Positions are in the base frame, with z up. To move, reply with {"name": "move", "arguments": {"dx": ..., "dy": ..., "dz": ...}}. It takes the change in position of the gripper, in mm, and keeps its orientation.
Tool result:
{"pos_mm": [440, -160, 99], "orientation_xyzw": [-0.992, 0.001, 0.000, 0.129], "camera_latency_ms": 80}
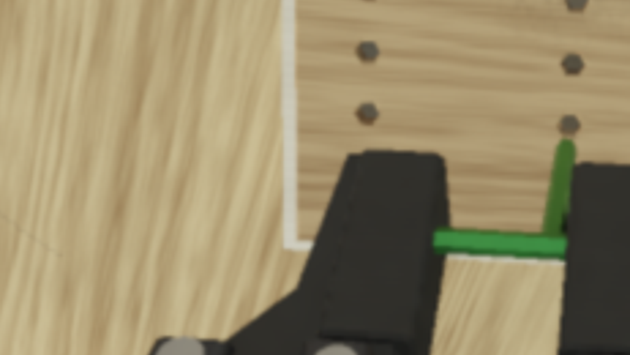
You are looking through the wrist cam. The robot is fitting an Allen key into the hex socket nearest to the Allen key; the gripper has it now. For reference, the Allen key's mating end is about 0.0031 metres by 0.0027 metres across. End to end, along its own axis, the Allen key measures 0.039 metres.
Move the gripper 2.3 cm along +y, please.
{"name": "move", "arguments": {"dx": 0, "dy": 23, "dz": 0}}
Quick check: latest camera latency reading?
80 ms
